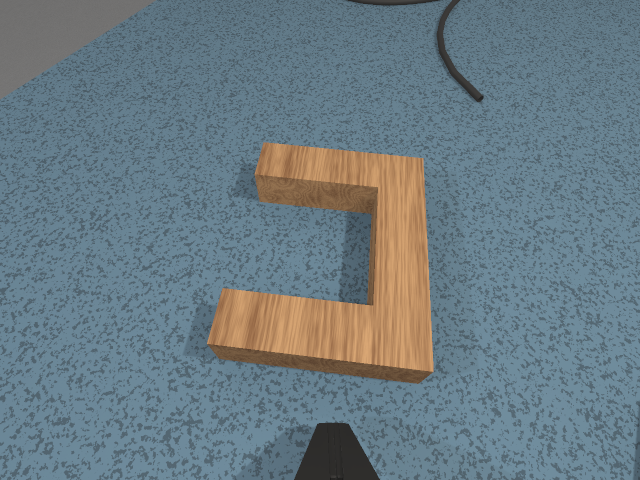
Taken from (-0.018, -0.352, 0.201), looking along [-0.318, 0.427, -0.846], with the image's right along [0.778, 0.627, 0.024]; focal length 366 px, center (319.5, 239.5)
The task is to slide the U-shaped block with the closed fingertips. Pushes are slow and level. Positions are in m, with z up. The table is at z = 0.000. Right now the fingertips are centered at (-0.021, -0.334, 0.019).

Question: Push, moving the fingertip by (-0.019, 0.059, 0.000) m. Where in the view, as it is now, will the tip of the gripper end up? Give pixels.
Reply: (372, 306)

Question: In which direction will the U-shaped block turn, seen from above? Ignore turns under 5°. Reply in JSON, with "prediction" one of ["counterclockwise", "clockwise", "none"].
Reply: {"prediction": "counterclockwise"}

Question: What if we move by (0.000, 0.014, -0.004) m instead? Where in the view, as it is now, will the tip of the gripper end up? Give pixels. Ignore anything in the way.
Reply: (349, 403)
